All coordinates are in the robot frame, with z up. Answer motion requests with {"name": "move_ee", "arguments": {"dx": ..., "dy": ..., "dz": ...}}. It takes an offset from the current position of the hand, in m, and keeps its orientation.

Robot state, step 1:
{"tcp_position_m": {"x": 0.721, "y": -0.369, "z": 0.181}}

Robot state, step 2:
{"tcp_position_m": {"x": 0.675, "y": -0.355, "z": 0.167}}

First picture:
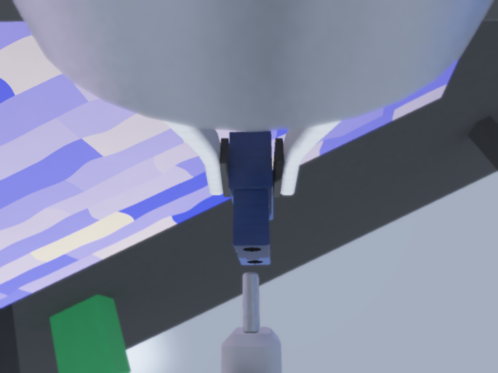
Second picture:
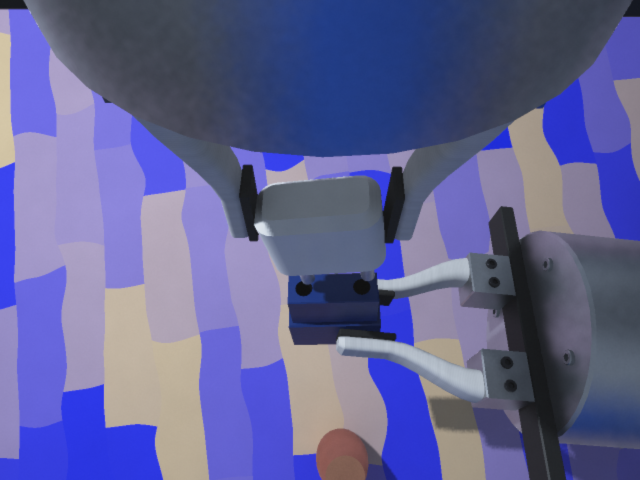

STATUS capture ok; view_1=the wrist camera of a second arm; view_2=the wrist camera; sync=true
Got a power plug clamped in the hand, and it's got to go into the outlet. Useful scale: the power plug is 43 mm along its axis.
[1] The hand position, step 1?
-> {"x": 0.721, "y": -0.369, "z": 0.181}
